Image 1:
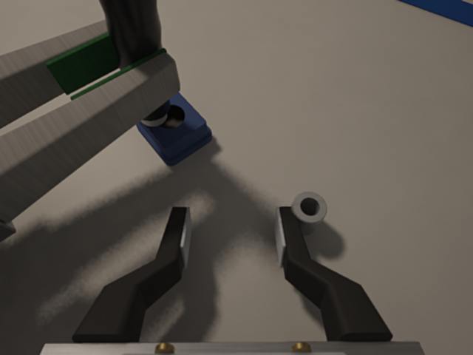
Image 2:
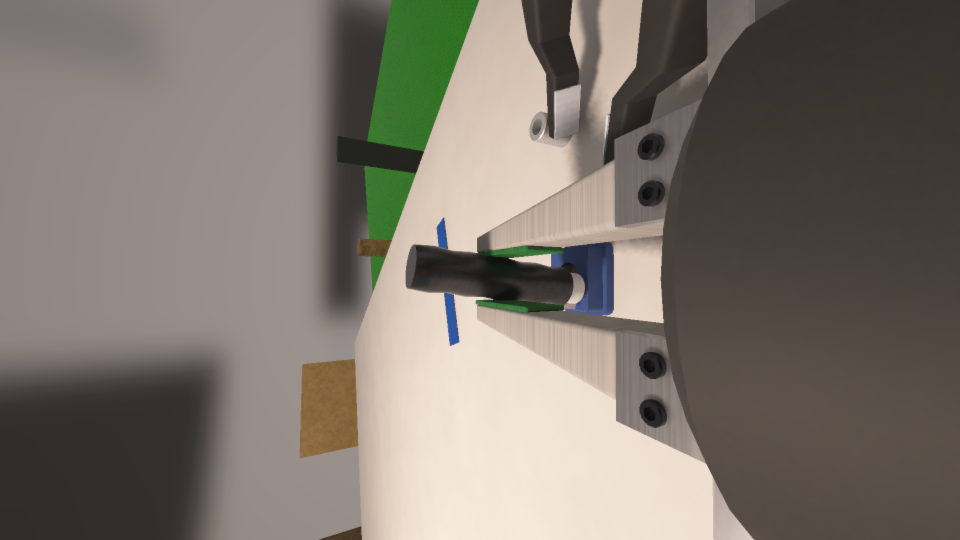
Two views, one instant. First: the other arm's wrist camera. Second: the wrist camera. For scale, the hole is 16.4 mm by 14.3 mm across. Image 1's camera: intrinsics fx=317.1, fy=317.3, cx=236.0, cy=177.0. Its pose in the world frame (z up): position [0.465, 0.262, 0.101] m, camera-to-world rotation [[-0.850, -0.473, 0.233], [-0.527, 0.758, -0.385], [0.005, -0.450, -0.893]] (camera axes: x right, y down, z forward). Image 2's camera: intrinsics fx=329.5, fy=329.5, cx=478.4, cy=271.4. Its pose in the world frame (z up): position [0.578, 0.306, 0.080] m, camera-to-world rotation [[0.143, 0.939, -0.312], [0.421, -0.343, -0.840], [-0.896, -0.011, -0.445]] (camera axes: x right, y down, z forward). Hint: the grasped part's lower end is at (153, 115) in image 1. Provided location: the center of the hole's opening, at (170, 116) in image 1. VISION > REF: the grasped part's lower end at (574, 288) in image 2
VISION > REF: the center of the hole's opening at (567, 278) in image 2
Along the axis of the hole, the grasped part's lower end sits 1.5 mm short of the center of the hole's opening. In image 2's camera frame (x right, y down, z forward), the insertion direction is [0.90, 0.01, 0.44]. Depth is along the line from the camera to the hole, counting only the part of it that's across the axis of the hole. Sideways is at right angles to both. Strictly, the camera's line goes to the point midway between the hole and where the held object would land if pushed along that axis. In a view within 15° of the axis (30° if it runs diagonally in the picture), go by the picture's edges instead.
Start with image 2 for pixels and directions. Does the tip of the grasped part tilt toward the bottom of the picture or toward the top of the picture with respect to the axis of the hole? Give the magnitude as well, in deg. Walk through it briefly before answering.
Tip at (574, 288)
50 mm back along its center line: (466, 274)
If it were straight, that would be at (468, 290)
The difference has a component of 16.5 px toward the top of the picture
At about 2.75 px/mm, that's 16.5 / 2.75 = 6.0 mm
Its back end leans asin(6.0 / 50) = 7° that way, so its tip points toward the bottom of the picture
Final answer: 7 degrees down

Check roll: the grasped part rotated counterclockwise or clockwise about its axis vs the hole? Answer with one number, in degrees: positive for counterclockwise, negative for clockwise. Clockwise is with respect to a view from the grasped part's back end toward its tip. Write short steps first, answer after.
Across its tip, its midline runs from (573, 305) to (576, 272)
Matched to the hole, that would run from (573, 305) to (576, 272)
So it's rolled about 0°
Final answer: 0

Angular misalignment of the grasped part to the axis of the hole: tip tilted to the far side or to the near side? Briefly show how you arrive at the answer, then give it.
If it were straight, the grasped part would be seen about 47° from end-on
It's seen about 50° from end-on
Its back end leans 50 - 47 = 3° to the far side, so its tip points to the near side
Final answer: Near side

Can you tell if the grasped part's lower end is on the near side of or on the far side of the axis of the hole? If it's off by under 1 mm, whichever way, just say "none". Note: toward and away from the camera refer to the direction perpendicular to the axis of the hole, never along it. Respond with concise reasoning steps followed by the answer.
Image 2: tip at (574, 288), hole at (567, 278)
Image 1: tip at (153, 115), hole at (170, 116)
Let g be the gap along the axis, d the offset away from image 2's camera, and s the offset downward in image 2
s ≈ 4.6 mm
In image 2 it looks -3.0 mm out along the axis: 0.75 g + 0.66 d - 0.01 s = -3.0
In image 1 it looks -7.4 mm across the axis (right is positive): 0.93 d - 0.37 s = -7.4
Solving: g = 1.5 mm, d = -6.1 mm
Final answer: Near side
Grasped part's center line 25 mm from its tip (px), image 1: (145, 79)
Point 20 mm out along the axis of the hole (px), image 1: (161, 86)
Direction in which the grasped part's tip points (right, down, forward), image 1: [-0.12, 0.39, 0.91]
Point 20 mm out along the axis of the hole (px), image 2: (530, 278)
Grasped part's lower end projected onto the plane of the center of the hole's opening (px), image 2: (577, 288)
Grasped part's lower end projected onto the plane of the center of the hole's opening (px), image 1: (153, 117)

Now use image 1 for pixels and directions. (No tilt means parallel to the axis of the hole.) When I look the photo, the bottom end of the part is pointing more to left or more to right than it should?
left

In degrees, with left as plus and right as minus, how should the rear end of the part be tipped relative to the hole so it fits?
+5°

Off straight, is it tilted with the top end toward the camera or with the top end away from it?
Top toward

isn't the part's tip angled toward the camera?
no
